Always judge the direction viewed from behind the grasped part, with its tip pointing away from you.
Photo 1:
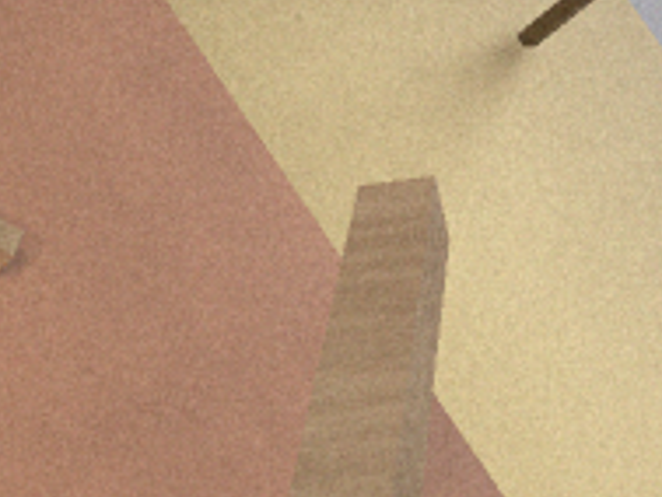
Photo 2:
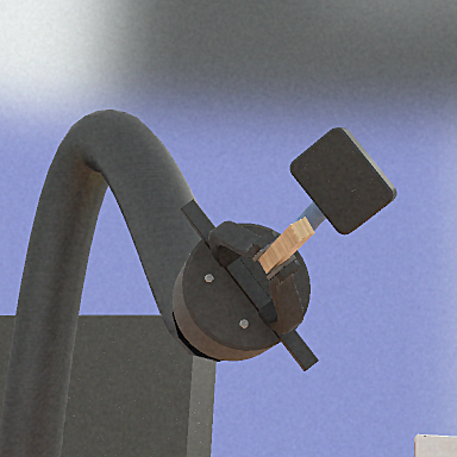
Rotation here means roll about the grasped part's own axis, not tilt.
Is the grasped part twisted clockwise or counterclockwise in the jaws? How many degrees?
9° counterclockwise

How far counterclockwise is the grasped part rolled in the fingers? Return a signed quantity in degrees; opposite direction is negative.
9
